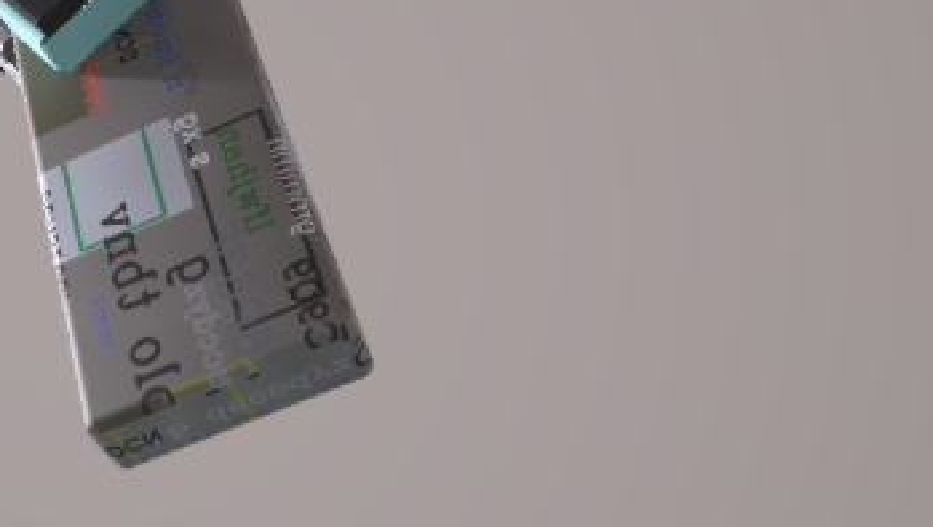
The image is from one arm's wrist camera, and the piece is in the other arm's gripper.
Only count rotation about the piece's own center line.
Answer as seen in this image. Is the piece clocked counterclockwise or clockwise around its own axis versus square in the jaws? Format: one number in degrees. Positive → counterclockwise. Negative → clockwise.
-5
